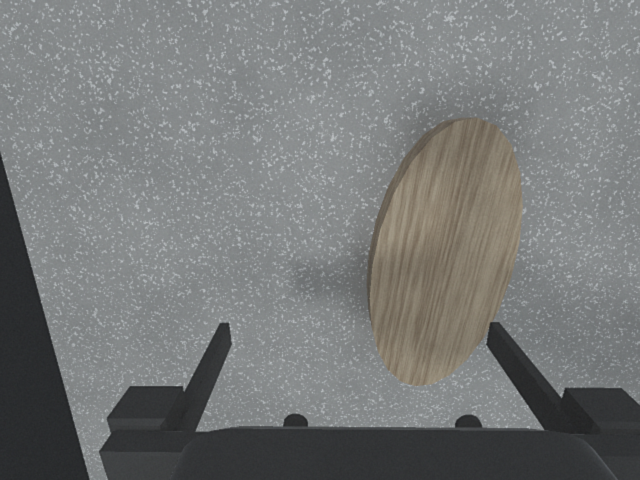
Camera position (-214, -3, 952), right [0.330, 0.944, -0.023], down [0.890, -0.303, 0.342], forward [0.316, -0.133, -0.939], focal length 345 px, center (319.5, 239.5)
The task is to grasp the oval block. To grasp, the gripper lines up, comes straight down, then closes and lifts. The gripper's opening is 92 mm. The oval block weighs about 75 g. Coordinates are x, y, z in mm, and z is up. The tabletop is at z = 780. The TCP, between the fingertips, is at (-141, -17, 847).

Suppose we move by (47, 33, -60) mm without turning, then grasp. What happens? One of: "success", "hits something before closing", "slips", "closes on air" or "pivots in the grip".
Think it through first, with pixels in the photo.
Open fingertips: (348, 321) and (515, 320)
Their height above the table: 6 mm
Way in: clear.
The fingers overlap it by 10 mm from their tips.
Width at the pads: 60 mm
Once gripped, the pads press on it about 10° from head-on.
Weight: about 75 g
Center of mass: (437, 264), 35 mm horizontally from the middle of where it's gripped
The pads can hold that.
Answer: success
